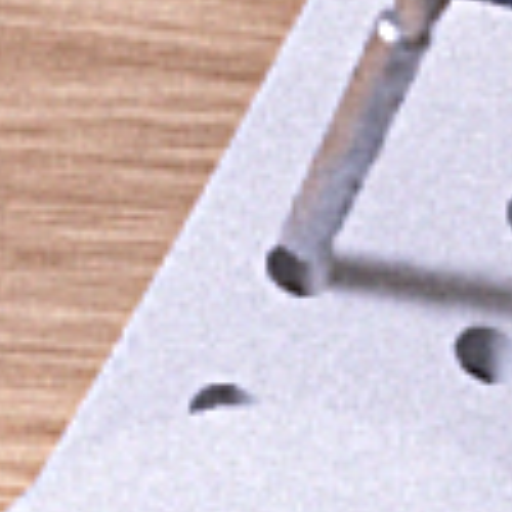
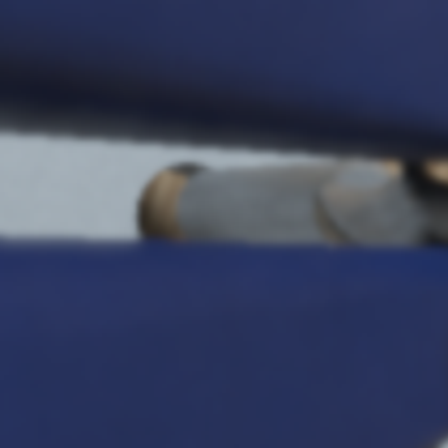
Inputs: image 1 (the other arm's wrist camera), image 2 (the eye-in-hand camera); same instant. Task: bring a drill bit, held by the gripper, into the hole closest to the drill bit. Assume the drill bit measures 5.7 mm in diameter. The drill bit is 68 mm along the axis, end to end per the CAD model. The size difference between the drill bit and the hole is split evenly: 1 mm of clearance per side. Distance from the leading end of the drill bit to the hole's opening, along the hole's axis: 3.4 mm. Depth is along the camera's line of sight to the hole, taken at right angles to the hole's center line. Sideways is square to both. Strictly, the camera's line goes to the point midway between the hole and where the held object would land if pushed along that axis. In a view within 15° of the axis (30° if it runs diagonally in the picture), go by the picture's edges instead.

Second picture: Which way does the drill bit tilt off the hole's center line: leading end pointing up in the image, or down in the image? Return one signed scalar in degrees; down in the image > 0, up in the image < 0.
-3.5
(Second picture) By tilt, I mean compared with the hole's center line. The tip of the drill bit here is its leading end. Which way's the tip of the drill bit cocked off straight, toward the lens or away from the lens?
Away
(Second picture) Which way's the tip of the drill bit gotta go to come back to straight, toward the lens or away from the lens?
Toward
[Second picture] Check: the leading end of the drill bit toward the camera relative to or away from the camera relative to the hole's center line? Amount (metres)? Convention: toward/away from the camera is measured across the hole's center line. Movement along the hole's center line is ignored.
away, 0.0008 m
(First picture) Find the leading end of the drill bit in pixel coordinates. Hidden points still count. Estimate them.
(303, 243)
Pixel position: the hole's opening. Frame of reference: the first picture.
(300, 269)
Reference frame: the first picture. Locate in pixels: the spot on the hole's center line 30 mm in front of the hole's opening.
(382, 59)
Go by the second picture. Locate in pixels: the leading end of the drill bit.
(215, 210)
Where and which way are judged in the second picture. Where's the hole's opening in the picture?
(189, 218)
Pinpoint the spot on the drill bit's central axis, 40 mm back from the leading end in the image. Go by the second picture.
(418, 205)
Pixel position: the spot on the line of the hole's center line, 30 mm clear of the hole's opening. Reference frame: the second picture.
(335, 183)
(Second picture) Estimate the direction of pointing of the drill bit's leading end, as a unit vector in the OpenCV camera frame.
[-0.41, -0.01, 0.91]
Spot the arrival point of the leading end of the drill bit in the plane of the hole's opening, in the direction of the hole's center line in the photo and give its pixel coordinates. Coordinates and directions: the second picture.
(200, 213)
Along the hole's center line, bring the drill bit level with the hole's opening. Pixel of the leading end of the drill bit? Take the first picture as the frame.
(294, 264)
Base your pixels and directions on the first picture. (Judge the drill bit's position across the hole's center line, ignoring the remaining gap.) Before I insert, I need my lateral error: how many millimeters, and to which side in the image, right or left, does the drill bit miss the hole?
0.8 mm, left
